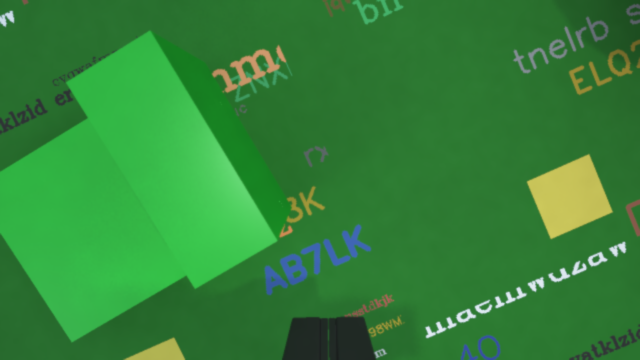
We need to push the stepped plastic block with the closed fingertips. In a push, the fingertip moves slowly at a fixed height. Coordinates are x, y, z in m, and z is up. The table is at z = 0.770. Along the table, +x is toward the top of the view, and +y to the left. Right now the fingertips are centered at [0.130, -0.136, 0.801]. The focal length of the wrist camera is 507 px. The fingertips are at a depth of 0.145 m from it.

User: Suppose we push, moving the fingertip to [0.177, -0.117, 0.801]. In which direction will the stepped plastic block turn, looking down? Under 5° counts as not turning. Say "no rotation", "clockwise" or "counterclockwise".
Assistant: counterclockwise

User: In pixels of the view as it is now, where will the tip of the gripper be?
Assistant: [258, 165]

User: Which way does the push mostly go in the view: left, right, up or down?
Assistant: up
